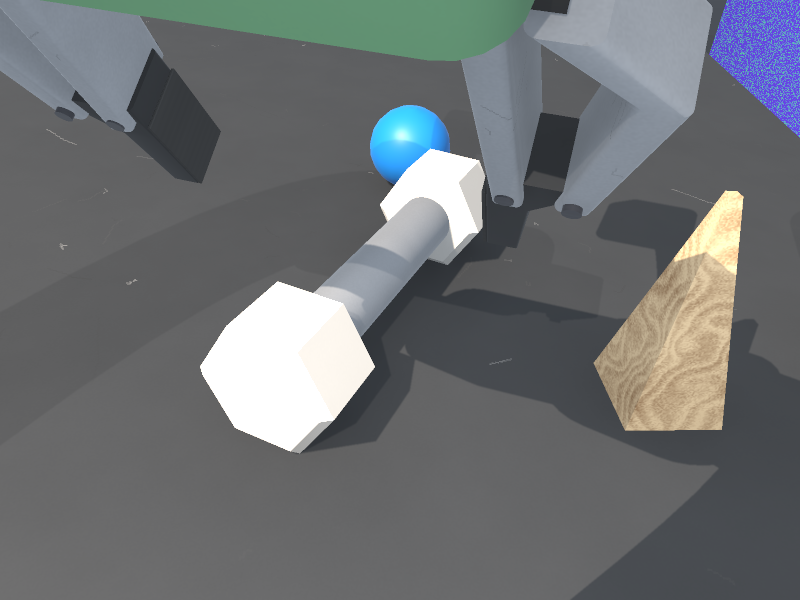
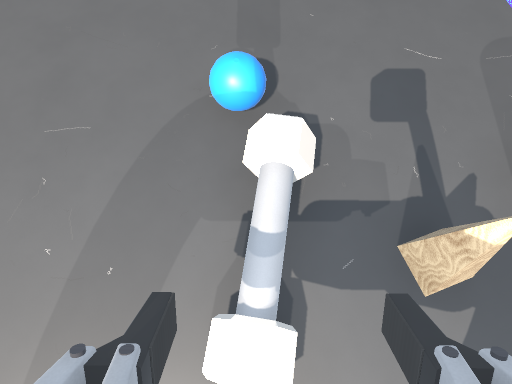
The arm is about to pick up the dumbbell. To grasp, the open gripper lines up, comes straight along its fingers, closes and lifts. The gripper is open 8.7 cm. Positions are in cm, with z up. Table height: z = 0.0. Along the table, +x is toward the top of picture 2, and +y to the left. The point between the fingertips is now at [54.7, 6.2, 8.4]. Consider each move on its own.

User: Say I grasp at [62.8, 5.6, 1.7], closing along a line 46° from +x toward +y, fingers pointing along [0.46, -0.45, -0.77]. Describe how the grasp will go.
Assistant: It slips out of the fingers as they lift.

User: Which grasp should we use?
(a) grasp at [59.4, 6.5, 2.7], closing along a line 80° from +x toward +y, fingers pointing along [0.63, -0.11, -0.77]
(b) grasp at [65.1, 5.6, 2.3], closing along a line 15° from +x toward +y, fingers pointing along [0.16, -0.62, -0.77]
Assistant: (a)

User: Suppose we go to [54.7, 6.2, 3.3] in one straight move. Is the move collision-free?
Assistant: Yes.

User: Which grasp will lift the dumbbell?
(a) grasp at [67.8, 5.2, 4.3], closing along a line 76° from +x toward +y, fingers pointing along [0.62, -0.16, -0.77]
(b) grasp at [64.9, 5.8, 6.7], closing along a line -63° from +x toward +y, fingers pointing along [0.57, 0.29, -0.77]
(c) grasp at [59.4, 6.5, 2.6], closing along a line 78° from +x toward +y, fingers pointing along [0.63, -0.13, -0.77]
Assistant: (c)

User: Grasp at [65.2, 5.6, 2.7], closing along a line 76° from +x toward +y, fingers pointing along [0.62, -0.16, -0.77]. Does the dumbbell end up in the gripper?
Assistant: No

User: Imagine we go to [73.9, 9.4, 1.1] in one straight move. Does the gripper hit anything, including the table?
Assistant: Yes

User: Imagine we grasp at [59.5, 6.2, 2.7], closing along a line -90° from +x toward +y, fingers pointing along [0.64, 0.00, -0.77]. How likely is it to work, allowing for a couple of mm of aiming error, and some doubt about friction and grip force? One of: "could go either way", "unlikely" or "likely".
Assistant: could go either way

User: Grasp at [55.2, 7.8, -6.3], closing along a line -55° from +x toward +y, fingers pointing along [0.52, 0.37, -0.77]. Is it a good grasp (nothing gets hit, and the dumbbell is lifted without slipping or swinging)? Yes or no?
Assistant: No

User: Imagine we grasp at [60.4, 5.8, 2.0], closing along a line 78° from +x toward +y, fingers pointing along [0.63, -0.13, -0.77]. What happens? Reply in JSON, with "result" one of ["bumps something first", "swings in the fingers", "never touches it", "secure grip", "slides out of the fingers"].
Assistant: {"result": "secure grip"}

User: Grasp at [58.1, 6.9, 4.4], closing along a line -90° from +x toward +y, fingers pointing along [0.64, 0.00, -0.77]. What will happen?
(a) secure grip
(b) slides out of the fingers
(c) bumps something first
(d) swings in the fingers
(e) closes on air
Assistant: e
